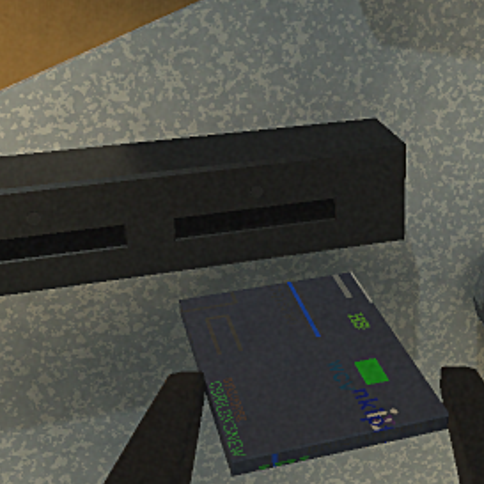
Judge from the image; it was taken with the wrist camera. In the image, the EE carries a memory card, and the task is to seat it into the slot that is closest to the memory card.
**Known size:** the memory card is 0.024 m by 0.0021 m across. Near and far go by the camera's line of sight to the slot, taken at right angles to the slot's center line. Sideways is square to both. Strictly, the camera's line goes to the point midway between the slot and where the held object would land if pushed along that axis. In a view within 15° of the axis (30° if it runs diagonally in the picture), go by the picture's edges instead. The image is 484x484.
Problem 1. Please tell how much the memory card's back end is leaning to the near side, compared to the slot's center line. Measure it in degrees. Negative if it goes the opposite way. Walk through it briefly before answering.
Leading end at (267, 291)
30 mm back along its center line: (338, 433)
If it were straight, that would be at (331, 422)
The difference has a component of 13.4 px to the far side
At about 7.59 px/mm, that's 13.4 / 7.59 = 1.8 mm
Its back end leans asin(1.8 / 30) = 3° that way, so its leading end points to the near side
=> -3
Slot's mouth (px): (257, 219)
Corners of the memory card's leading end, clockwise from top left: (179, 298), (351, 271), (351, 284), (179, 312)
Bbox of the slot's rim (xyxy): [175, 199, 335, 239]
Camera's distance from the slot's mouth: 14.3 cm
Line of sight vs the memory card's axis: 34°
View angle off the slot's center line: 26°
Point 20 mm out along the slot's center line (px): (288, 276)
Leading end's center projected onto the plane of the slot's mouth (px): (239, 233)
